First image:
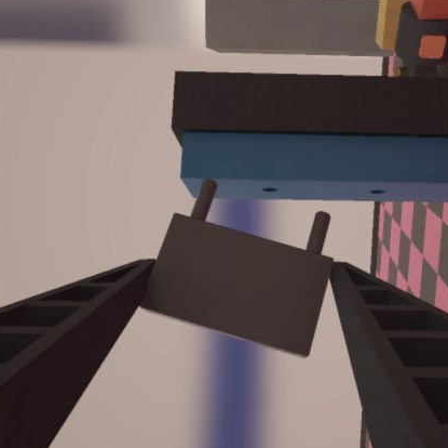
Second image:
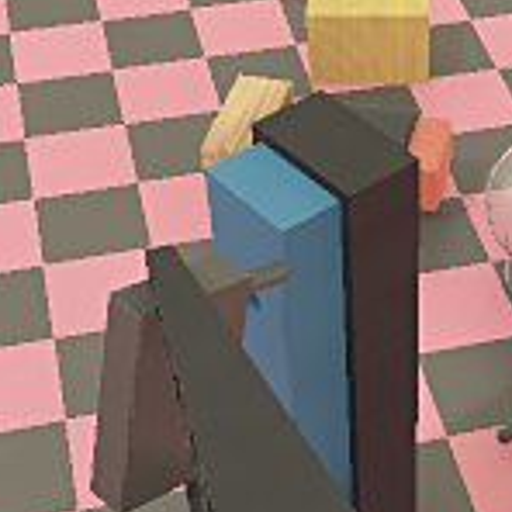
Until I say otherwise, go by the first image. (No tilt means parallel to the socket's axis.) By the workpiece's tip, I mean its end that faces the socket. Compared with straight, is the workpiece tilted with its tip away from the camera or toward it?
It's tilted with its tip away from the camera.
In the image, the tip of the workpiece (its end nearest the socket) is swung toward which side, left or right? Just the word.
right
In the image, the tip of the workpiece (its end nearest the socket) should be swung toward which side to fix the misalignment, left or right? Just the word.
left
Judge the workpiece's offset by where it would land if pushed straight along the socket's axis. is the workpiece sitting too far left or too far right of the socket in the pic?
too far left
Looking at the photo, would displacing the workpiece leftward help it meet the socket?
No
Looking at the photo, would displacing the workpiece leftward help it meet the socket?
No
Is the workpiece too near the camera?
Yes
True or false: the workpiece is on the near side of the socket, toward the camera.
True
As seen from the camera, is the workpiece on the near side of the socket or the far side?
near
